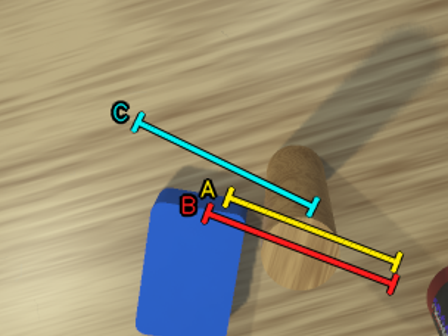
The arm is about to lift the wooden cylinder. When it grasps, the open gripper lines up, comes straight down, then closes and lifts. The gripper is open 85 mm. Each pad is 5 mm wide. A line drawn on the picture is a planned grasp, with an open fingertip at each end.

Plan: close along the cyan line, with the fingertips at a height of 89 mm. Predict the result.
A finger hits the wooden cylinder on the way in.
